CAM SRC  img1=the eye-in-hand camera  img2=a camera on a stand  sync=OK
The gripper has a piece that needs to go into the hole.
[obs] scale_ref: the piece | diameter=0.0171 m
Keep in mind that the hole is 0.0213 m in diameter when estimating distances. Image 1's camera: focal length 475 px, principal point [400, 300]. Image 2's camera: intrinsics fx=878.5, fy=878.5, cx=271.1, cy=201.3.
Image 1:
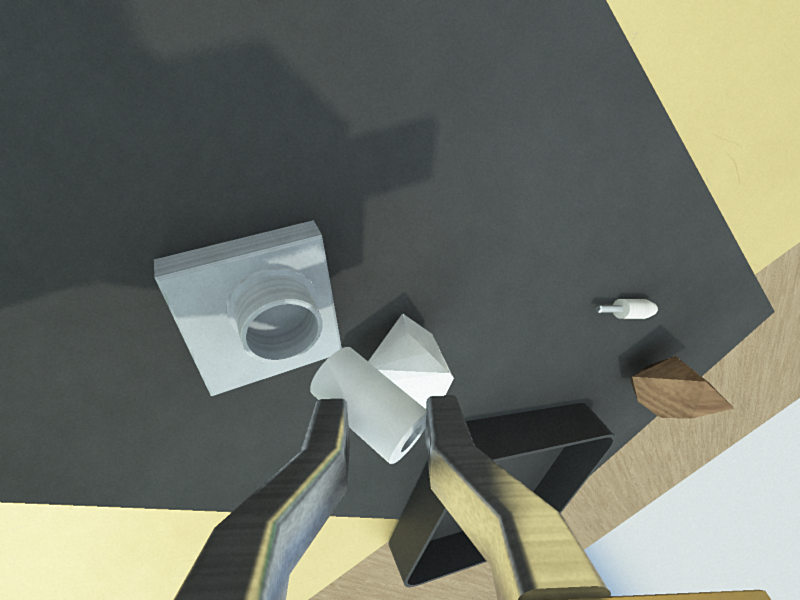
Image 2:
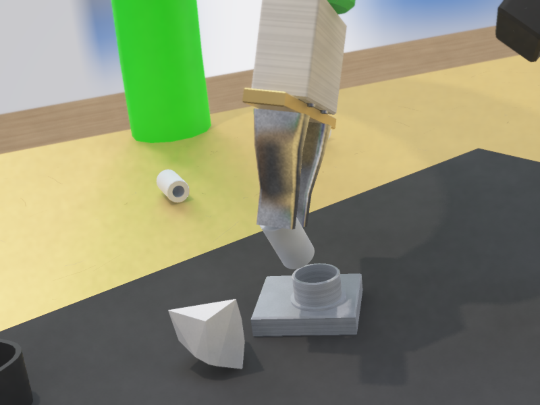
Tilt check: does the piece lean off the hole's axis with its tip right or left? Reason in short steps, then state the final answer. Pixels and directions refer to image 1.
Tip at [332, 370]
30 mm back along its center line: [411, 438]
If it were straight, that would be at [368, 455]
The difference has a component of 49.6 px right
At about 3.95 px/mm, that's 49.6 / 3.95 = 12.6 mm
Its rear end leans asin(12.6 / 30) = 25° that way, so its tip points left
Answer: Left

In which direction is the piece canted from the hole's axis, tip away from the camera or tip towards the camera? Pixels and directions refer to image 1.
Towards

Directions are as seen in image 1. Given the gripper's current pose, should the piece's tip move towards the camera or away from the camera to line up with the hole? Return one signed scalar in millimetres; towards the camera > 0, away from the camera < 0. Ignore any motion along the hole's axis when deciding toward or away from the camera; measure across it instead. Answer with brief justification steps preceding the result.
Image 1: tip at [332, 370], hole at [283, 333]
Image 2: tip at [298, 255], hole at [315, 273]
Let g be the gap along the axis, d the offset away from image 1's camera, and s the offset to the right in image 1
s ≈ 9.2 mm
In image 1 it looks 15.0 mm out along the axis: 0.67 g + 0.74 d - 0.03 s = 15.0
In image 2 it looks -7.7 mm across the axis (right is positive): -1.0 d - 0.06 s = -7.7
Solving: g = 14.9 mm, d = 7.1 mm
Answer: +7.1
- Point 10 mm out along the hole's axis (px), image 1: [290, 355]
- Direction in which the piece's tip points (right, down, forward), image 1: [-0.76, -0.55, 0.36]
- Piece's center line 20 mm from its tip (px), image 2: [283, 229]
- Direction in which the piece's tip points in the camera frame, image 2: [0.37, 0.64, 0.67]
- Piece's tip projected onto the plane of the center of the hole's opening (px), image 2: [301, 282]
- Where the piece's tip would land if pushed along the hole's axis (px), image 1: [318, 337]
